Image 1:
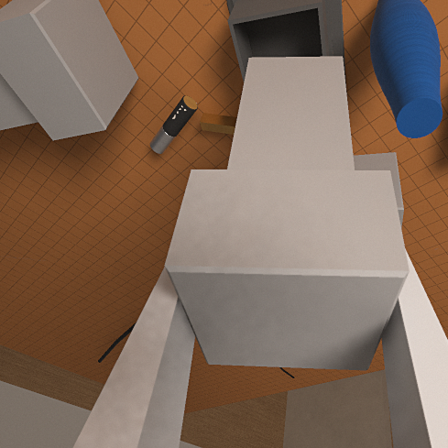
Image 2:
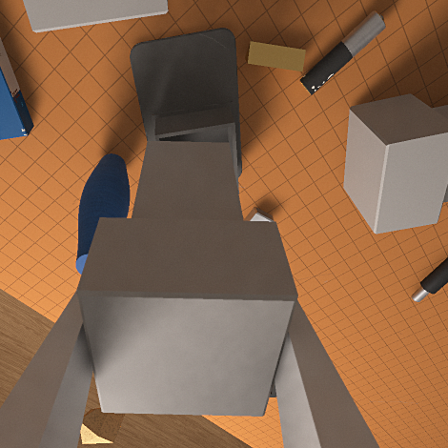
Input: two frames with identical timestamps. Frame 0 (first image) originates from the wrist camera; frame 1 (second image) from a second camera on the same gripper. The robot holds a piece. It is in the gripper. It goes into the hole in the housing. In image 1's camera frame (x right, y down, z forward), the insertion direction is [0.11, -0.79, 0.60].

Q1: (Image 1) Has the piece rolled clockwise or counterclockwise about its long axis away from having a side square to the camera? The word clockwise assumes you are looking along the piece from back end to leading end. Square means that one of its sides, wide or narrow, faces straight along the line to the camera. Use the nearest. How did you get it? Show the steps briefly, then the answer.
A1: Across its leading end, its midline runs from (252, 101) to (338, 101)
Square to the camera, that would run from (252, 100) to (337, 102)
So it's rolled about 2° counterclockwise
Final answer: Counterclockwise
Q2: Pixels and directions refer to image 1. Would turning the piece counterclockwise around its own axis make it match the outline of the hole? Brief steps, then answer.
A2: Across its leading end, its midline runs from (252, 101) to (338, 101)
Matched to the hole, that would run from (253, 108) to (338, 94)
So it's rolled about 10° clockwise
Final answer: Yes
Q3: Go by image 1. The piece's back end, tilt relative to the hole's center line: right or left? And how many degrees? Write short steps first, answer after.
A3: Leading end at (295, 101)
50 mm back along its center line: (291, 174)
If it were straight, that would be at (285, 172)
The difference has a component of 7.1 px right
At about 2.7 px/mm, that's 7.1 / 2.7 = 2.6 mm
Its back end leans asin(2.6 / 50) = 3° that way, so its leading end points left
Final answer: Right, 3°
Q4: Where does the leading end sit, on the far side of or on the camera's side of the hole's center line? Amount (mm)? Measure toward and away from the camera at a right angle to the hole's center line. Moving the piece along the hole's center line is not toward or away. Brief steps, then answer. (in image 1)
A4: Image 1: leading end at (295, 101), hole at (282, 61)
Image 2: leading end at (187, 179), hole at (199, 166)
Let g be the gap along the axis, d the offset away from image 1's camera, and s the offset to the right in image 1
s ≈ 9.0 mm
In image 1 it looks 14.1 mm out along the axis: 0.41 g + 0.91 d - 0.05 s = 14.1
In image 2 it looks 5.2 mm out along the axis: 0.44 g - 0.84 d - 0.31 s = 5.2
Solving: g = 26.2 mm, d = 4.2 mm
Final answer: Far side, 4.2 mm
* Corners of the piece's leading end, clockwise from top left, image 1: (248, 57), (342, 56), (334, 138), (255, 138)
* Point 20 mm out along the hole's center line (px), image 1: (277, 82)
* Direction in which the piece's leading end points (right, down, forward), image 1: [0.06, -0.81, 0.59]
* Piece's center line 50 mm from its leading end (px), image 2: (186, 236)
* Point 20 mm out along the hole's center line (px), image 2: (201, 183)
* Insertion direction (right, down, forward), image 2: [-0.03, -0.67, 0.74]
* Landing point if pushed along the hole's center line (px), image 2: (185, 156)
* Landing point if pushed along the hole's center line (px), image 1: (298, 73)
